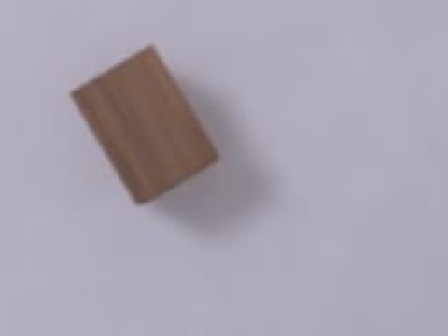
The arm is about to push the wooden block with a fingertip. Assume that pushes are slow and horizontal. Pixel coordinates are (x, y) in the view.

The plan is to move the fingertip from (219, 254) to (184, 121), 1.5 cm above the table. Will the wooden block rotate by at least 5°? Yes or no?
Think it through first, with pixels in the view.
In the view, it goes mostly up.
The center of mass is at (148, 129).
The push's line passes right of the center of mass.
Pushing up, right of the center of mass, turns it counterclockwise.
Answer: Yes
